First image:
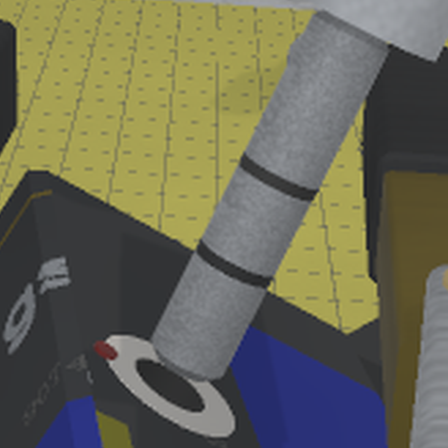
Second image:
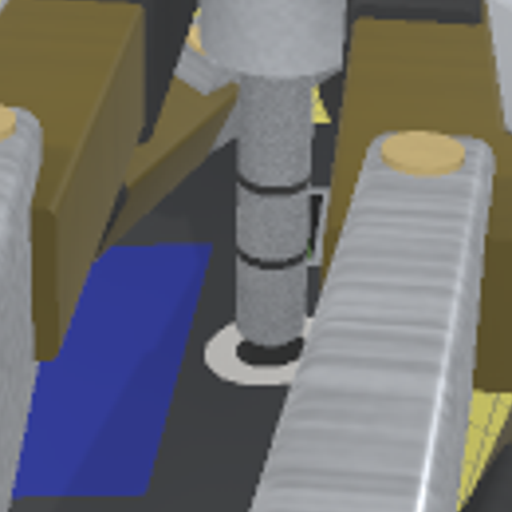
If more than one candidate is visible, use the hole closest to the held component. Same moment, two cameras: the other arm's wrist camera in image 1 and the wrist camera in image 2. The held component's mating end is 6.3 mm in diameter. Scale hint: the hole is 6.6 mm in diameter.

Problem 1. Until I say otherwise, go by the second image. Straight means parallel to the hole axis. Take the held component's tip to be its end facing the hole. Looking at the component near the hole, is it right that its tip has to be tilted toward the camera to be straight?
Yes
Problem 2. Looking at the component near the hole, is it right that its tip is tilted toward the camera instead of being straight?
No
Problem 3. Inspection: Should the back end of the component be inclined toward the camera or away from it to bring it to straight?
The back end should be inclined 6° away from the camera.
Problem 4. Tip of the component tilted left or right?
Left
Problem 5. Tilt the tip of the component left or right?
Right
